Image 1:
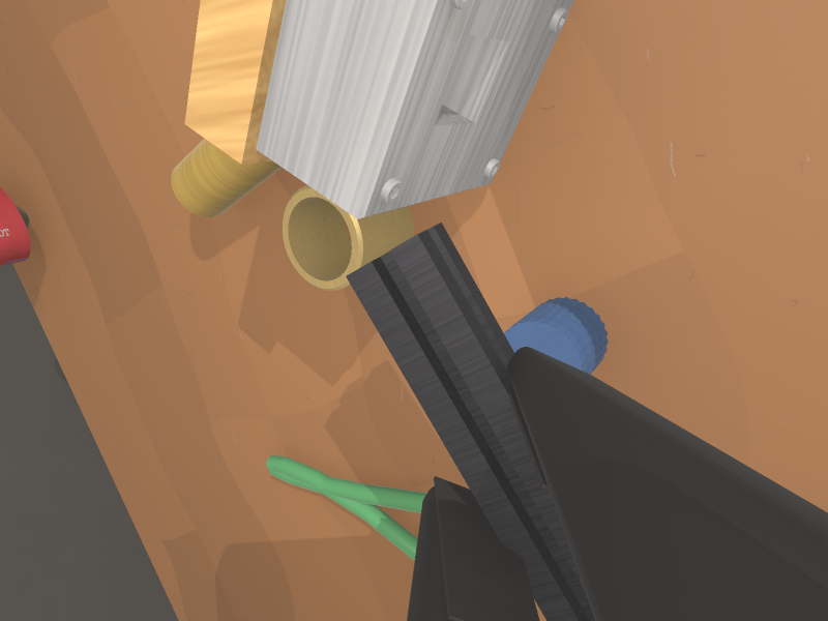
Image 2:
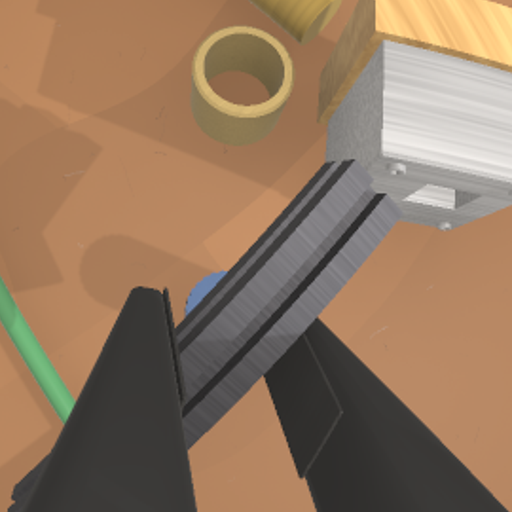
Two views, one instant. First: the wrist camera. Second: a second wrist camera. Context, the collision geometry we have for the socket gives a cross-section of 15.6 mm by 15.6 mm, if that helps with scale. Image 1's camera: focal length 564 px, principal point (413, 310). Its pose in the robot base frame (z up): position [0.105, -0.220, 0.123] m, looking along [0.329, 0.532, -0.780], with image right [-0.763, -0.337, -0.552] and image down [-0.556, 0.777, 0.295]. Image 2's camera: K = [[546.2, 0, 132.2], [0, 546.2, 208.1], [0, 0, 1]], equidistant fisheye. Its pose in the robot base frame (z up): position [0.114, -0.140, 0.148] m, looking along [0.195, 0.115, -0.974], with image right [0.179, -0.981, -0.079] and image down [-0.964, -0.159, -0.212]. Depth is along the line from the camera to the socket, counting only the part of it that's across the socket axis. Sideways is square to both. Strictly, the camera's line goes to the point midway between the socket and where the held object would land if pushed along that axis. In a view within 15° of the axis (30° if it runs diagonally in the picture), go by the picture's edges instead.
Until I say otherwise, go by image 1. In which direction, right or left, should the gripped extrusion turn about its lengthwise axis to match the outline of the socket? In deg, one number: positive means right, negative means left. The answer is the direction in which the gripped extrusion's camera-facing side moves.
-14
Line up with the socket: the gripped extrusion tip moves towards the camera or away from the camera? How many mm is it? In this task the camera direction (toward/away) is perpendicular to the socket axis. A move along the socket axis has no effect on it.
6.9 mm away
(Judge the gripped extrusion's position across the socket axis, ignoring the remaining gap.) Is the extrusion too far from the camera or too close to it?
Too close to the camera, by 6.9 mm.
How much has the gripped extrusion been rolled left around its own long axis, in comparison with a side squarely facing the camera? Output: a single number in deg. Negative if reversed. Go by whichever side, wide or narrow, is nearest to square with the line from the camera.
+22
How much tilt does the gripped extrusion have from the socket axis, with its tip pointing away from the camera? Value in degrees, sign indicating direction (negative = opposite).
-18
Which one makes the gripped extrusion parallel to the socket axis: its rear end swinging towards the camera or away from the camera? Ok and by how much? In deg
18° towards
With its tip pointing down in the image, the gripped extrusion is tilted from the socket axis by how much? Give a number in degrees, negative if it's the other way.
-29
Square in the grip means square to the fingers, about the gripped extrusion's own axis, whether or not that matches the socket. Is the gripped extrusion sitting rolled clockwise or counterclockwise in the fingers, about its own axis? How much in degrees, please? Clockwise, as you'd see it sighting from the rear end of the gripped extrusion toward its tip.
4° counterclockwise
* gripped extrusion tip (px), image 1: (395, 248)
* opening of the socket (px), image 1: (472, 83)
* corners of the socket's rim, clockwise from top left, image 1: (468, 34), (509, 41), (475, 123), (434, 126)
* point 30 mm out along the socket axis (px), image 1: (619, 161)
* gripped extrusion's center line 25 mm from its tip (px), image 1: (464, 368)
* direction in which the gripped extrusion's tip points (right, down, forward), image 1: [-0.50, -0.86, -0.09]
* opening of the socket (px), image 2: (442, 197)
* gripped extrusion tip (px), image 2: (363, 186)
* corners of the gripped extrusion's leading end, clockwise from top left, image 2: (325, 162), (355, 159), (403, 213), (369, 210)
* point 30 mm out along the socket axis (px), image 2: (432, 319)
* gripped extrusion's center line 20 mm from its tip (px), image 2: (301, 259)
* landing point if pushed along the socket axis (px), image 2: (365, 157)
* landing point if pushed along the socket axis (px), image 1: (368, 229)
